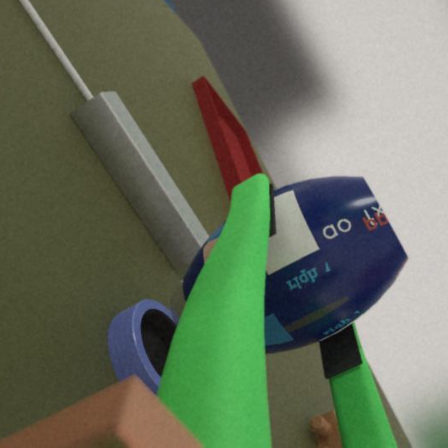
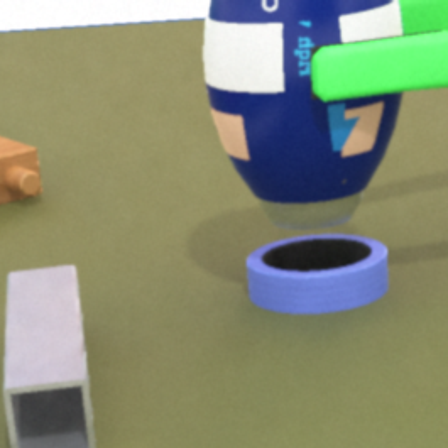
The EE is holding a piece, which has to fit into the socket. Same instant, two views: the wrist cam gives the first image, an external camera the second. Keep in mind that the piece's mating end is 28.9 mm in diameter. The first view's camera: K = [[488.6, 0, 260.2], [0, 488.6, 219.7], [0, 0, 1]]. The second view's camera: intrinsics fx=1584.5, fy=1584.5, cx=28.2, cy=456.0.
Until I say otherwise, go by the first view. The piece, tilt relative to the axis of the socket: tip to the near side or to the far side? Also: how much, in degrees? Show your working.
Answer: If it were straight, the piece would be seen about 66° from end-on
It's seen about 66° from end-on
Its rear end leans 66 - 66 = 0°
Answer: 0°
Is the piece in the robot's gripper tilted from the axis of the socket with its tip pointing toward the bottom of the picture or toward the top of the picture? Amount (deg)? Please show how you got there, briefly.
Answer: Tip at (188, 320)
50 mm back along its center line: (305, 259)
If it were straight, that would be at (305, 258)
The difference has a component of 0.5 px toward the bottom of the picture
At about 2.85 px/mm, that's 0.5 / 2.85 = 0.2 mm
Its rear end leans asin(0.2 / 50) = 0° that way
Answer: 0°
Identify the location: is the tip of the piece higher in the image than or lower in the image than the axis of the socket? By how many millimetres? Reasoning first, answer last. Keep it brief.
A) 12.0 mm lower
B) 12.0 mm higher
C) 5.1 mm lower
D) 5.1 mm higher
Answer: Tip at (188, 320), socket at (167, 347)
Gap along the axis ≈ 12.5 mm
Pushed straight in, it lands at (161, 335)
Its miss has a component of 13.7 px toward the top of the picture
Scale that way ≈ 2.67 px/mm
Offset = 13.7 / 2.67 = 5.1 mm
Answer: D
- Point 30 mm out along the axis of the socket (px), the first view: (234, 312)
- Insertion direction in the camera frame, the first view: [-0.86, 0.48, 0.20]
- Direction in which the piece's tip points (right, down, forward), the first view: [-0.86, 0.48, 0.20]
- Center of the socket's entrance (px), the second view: (316, 254)
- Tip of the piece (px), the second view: (311, 218)
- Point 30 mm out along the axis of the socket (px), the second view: (310, 153)
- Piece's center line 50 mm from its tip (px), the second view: (302, 40)
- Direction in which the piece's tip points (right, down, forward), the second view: [0.12, 0.91, 0.40]
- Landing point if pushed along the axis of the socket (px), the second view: (314, 259)
